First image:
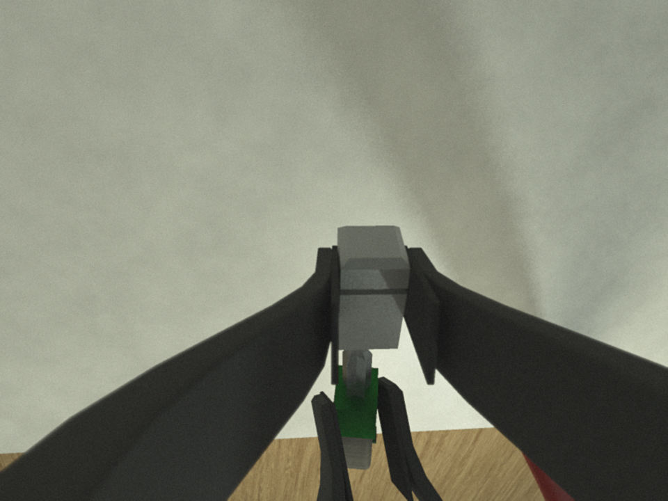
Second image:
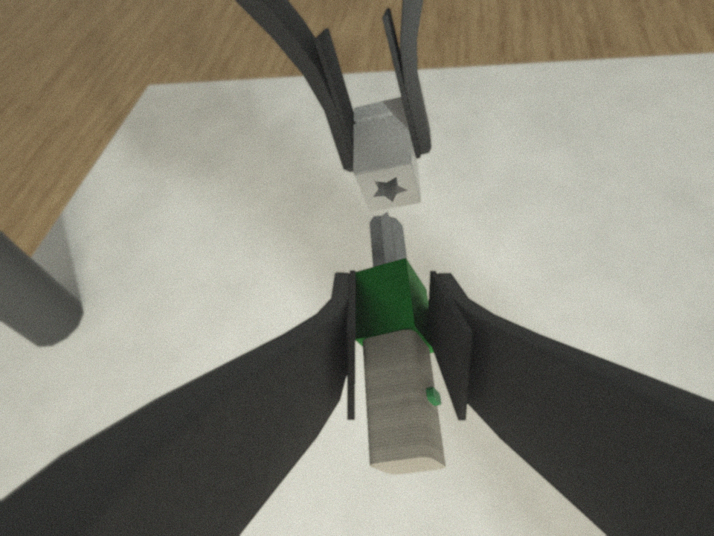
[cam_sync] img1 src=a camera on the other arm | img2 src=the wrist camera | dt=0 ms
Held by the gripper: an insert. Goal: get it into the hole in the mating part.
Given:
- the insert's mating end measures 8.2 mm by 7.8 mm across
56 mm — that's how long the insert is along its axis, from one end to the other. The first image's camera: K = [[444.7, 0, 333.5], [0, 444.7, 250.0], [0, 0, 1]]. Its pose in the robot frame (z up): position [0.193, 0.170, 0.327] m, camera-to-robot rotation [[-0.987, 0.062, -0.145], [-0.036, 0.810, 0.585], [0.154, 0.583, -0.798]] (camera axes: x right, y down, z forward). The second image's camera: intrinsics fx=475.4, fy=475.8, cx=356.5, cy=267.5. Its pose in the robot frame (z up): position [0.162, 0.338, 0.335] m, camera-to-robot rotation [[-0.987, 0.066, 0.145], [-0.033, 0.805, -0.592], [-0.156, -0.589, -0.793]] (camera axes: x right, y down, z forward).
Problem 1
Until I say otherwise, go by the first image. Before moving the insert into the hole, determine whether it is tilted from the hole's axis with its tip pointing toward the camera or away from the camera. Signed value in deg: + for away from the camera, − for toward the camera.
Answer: -3
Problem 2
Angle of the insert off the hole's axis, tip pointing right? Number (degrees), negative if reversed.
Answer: -2
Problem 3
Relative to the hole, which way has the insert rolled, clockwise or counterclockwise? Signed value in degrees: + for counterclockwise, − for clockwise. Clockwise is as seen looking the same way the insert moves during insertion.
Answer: 8
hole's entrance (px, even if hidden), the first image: (365, 327)
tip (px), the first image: (357, 351)
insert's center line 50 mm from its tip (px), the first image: (355, 441)
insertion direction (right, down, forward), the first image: [0.02, -0.78, -0.62]
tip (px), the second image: (383, 219)
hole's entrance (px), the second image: (388, 189)
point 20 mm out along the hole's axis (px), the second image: (391, 253)
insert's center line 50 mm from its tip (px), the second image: (405, 432)
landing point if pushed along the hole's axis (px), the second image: (382, 190)
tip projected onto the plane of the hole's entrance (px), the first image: (358, 327)
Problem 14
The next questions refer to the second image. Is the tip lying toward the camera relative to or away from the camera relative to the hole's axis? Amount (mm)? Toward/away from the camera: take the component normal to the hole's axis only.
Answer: away, 0.4 mm
